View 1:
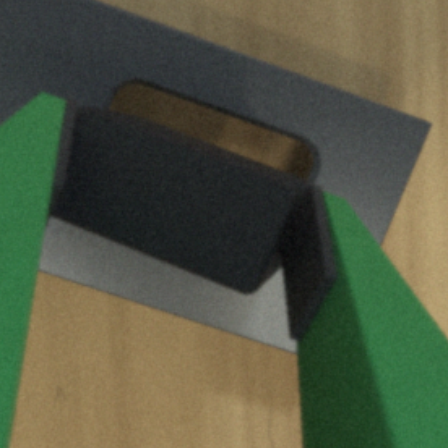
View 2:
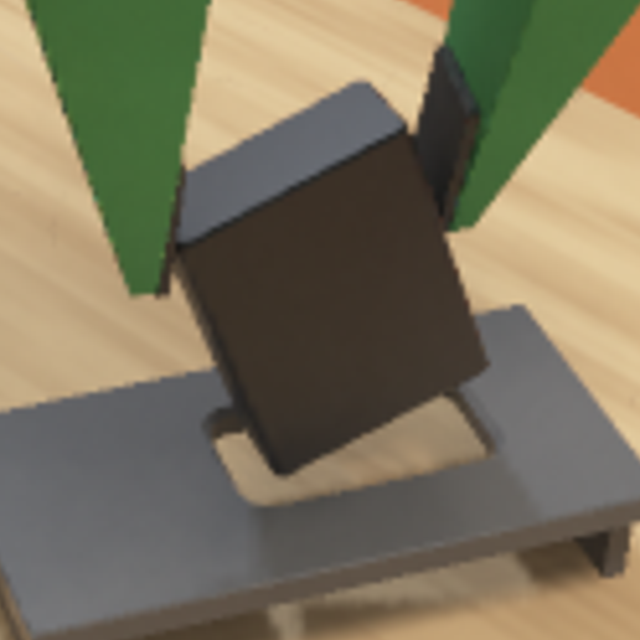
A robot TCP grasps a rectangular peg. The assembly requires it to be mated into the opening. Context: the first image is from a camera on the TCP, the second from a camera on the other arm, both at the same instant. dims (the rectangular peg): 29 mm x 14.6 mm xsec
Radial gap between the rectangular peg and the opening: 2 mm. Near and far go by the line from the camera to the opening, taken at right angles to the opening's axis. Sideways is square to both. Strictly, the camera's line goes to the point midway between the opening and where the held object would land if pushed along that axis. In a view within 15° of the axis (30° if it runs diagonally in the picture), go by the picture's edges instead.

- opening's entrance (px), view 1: (201,171)
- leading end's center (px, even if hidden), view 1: (205,193)
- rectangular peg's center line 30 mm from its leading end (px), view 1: (171,198)
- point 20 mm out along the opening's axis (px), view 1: (220,202)
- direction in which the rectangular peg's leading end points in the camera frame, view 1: [0.18, -0.01, 0.98]
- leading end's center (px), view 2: (365,397)
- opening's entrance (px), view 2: (352,432)
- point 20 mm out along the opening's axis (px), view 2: (360,294)
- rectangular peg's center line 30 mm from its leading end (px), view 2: (285,194)
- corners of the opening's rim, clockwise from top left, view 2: (201,416), (446,364), (506,449), (252,505)
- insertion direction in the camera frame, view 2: [0.01, 0.67, 0.74]
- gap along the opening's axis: 6 mm
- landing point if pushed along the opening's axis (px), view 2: (362,441)
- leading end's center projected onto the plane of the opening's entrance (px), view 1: (200,183)
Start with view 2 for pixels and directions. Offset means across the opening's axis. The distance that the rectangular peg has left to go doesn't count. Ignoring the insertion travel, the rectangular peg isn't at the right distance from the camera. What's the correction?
Move it farther from the camera.
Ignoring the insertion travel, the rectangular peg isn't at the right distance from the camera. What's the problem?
It's too close to the camera.
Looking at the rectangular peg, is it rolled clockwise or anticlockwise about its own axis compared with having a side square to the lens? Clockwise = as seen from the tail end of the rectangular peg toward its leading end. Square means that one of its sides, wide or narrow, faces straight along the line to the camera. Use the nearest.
anticlockwise
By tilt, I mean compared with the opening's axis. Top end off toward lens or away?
toward
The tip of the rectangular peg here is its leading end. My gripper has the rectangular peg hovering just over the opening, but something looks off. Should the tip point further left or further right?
Further left.
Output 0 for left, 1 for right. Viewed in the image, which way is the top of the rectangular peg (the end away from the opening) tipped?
0
